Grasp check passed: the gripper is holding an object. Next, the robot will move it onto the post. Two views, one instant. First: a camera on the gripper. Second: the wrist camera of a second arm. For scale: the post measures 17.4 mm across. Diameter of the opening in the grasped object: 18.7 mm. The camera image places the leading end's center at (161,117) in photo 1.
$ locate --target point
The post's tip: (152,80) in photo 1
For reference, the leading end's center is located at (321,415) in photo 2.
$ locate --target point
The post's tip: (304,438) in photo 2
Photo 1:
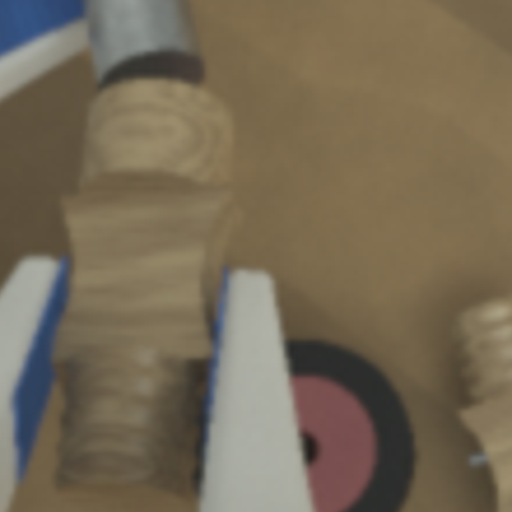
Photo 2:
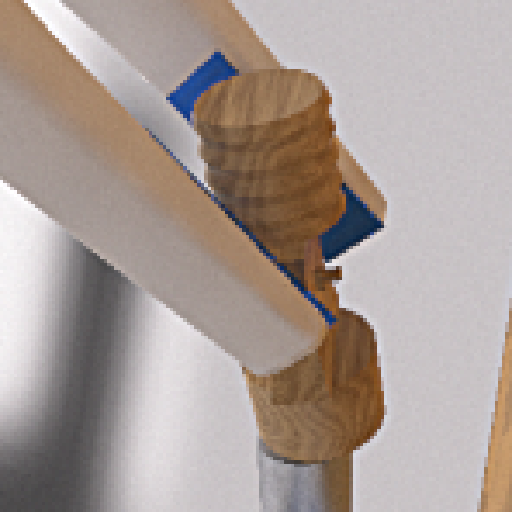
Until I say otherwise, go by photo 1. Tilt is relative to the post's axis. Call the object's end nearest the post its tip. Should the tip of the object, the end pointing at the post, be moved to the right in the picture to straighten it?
No
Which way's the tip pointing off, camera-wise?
Away from the camera.
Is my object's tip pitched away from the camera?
Yes.
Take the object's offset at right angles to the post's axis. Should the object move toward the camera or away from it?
toward
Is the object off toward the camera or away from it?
away
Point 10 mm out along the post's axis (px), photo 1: (163,134)
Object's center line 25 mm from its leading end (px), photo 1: (146,259)
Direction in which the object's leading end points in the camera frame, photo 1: [0.05, -0.86, 0.52]
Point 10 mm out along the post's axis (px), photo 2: (303,390)
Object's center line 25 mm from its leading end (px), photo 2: (298,304)
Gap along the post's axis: 5.3 mm
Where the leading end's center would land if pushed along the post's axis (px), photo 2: (321,440)
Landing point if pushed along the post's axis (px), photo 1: (155,89)
